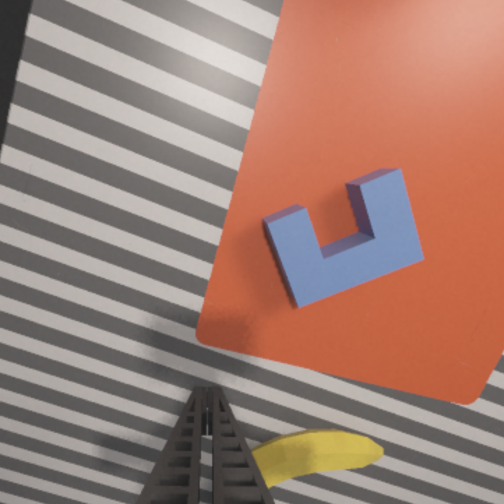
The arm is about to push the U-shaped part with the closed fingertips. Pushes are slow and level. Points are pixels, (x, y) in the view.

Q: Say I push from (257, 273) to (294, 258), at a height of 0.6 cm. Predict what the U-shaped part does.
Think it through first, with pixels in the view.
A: In the view, it goes mostly right.
The center of mass is at (341, 243).
The push's line passes through the center of mass.
Pushing right, through the center of mass, slides it with almost no turn.
Answer: It slides along with almost no turn.
